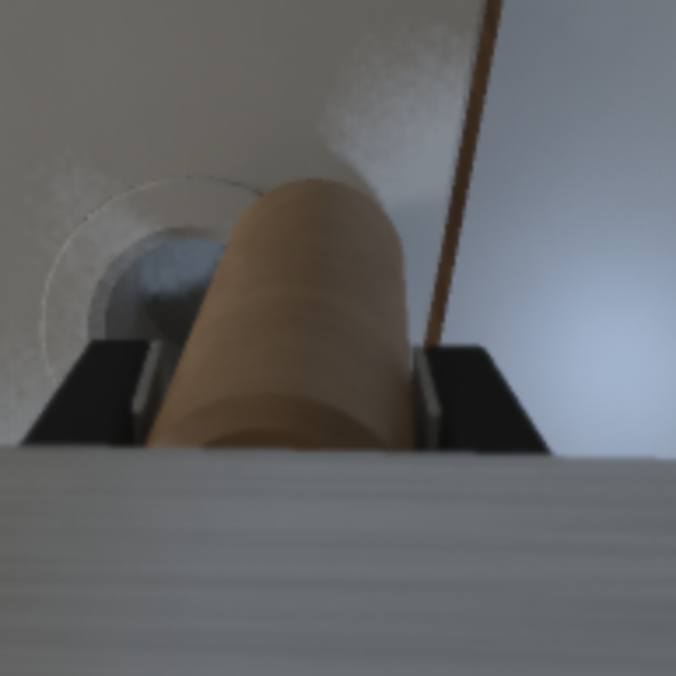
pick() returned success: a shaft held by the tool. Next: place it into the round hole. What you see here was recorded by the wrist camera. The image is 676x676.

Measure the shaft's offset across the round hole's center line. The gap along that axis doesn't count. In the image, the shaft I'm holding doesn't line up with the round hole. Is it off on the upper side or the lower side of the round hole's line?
upper
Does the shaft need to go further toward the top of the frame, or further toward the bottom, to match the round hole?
Further toward the bottom
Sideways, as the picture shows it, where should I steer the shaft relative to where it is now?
Further left
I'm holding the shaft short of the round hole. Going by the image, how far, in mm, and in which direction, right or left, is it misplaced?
15.6 mm, right
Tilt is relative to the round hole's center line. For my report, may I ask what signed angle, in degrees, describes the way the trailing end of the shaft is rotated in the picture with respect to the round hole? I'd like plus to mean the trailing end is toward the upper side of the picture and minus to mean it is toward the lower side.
-4°
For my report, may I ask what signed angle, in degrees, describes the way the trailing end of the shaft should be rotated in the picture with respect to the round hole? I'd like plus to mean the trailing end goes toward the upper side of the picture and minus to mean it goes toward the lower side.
+4°
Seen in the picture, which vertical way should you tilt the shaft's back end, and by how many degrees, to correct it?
Up, 4°
